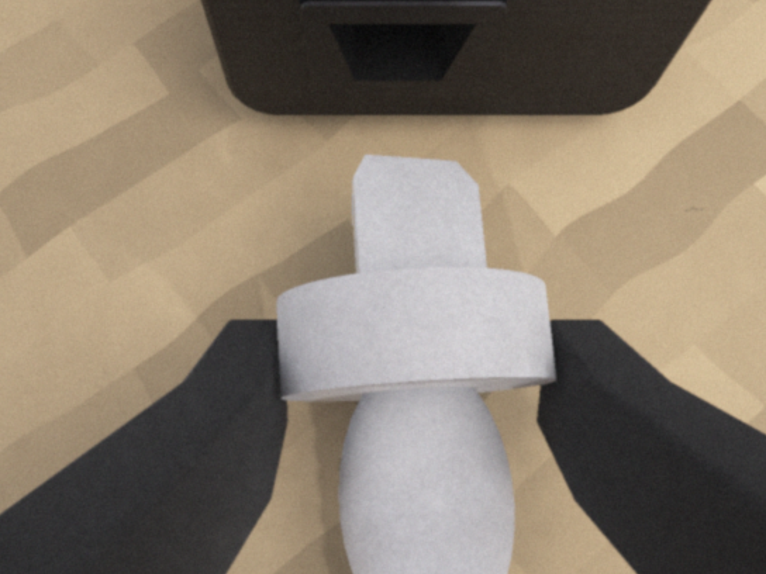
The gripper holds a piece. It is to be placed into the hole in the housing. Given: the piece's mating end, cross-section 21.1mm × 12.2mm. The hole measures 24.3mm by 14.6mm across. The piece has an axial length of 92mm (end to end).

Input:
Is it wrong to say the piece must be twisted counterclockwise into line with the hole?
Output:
No
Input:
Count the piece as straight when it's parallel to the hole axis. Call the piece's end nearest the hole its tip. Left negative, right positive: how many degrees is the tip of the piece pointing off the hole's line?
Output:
-3.4°
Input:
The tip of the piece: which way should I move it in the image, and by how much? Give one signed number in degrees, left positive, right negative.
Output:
-3.4°
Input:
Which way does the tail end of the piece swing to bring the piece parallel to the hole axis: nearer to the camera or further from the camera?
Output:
Nearer
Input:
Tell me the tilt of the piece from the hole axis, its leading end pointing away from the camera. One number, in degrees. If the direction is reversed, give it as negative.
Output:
-7.2
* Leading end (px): [401, 169]
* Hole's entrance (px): [400, 54]
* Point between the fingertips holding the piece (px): [413, 374]
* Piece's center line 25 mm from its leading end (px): [413, 317]
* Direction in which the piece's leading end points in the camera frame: [-0.07, -0.98, 0.18]
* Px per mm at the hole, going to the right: 5.7
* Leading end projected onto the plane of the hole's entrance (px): [399, 55]
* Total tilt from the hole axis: 8.0°
